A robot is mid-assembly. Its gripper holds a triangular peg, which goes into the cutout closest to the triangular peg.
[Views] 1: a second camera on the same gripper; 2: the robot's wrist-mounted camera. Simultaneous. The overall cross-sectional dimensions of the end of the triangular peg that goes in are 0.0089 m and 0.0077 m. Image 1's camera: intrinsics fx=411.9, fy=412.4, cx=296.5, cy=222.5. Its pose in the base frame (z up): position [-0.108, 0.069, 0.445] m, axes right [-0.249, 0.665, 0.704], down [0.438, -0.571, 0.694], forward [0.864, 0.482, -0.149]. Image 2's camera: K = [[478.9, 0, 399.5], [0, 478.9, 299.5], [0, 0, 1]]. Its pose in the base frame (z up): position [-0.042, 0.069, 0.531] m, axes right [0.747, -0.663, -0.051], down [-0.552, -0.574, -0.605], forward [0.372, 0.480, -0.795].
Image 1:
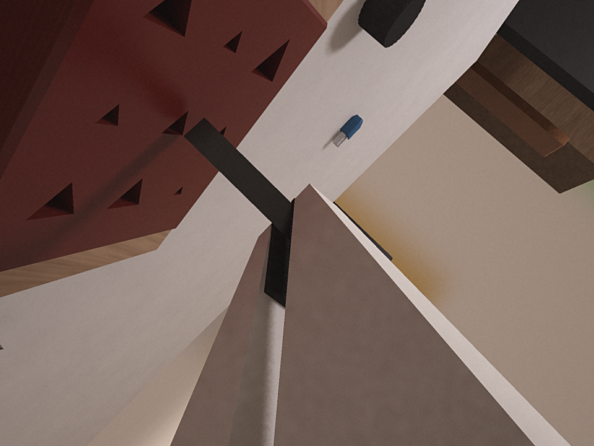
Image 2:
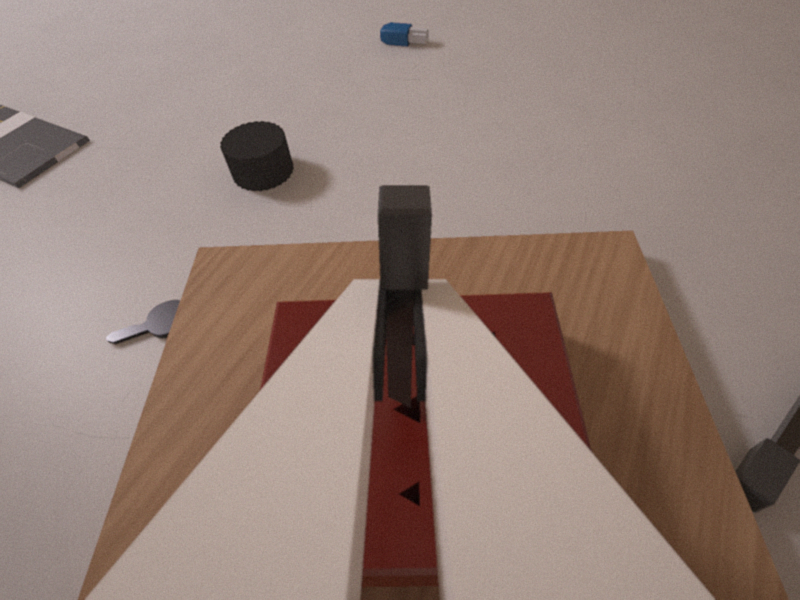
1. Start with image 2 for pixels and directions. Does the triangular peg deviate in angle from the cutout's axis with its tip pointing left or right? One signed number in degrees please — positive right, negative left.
-4
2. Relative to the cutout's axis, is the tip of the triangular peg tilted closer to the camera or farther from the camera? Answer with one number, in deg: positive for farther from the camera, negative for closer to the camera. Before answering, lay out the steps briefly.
If it were straight, the triangular peg would be seen about 26° from end-on
It's seen about 35° from end-on
Its back end leans 35 - 26 = 9° farther from the camera, so its tip points closer to the camera
Answer: -9
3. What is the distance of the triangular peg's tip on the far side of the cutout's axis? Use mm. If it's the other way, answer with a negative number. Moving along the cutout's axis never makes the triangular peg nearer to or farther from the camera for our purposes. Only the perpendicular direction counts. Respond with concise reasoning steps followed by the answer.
Image 2: tip at [403, 396], cutout at [410, 408]
Image 1: tip at [194, 129], cutout at [177, 126]
Let g be the gap along the axis, d the offset away from image 2's camera, and s the offset to the right in image 2
s ≈ -2.3 mm
In image 2 it looks 4.1 mm out along the axis: 0.41 g + 0.91 d + 0.01 s = 4.1
In image 1 it looks 4.2 mm out along the axis: 0.88 g + 0.44 d + 0.21 s = 4.2
Solving: g = 3.9 mm, d = 2.8 mm
Answer: 2.8
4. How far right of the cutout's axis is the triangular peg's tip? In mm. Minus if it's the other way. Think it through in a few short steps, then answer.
Tip at [403, 396], cutout at [410, 408]
Gap along the axis ≈ 4.0 mm
Pushed straight in, it lands at [403, 402]
Its miss has a component of 6.6 px left
Scale that way ≈ 2.91 px/mm
Offset = 6.6 / 2.91 = 2.3 mm
Answer: -2.3
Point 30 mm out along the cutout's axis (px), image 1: [242, 191]
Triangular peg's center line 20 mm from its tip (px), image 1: [239, 173]
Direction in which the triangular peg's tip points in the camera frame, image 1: [-0.71, -0.70, -0.01]
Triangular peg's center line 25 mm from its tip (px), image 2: [403, 349]
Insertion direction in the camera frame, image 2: [0.05, 0.60, 0.79]
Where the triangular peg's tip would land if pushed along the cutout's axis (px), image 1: [186, 121]
